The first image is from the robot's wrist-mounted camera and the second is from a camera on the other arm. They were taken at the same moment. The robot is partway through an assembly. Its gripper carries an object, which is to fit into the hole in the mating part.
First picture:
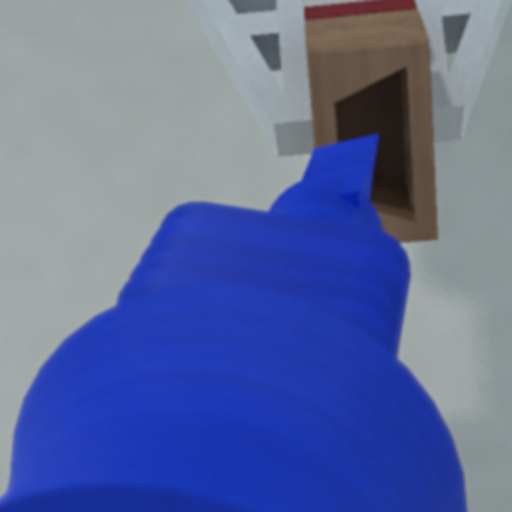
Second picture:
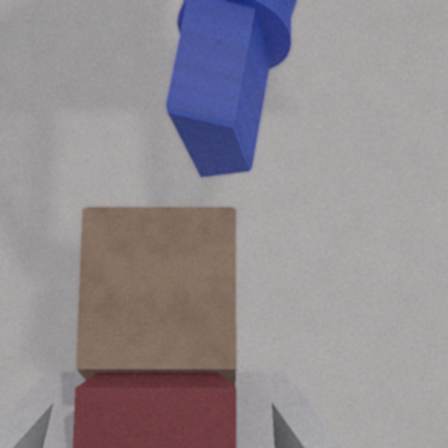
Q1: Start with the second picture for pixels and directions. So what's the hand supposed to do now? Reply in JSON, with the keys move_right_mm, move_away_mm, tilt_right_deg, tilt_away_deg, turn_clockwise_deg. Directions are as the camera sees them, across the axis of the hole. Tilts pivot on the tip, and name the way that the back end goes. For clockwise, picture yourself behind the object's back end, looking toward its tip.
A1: {"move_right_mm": -4.7, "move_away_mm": -1.0, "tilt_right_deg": -9, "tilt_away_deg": -1, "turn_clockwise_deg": -11}
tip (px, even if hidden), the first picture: (339, 196)
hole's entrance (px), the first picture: (374, 149)
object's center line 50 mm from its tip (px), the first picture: (260, 426)
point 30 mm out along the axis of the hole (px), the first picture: (391, 244)
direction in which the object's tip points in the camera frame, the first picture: [0.17, -0.53, 0.83]
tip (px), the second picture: (213, 149)
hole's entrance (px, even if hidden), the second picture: (167, 247)
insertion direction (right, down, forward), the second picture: [0.00, 0.97, -0.24]
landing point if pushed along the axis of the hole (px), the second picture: (212, 250)
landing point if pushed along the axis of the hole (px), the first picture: (335, 163)
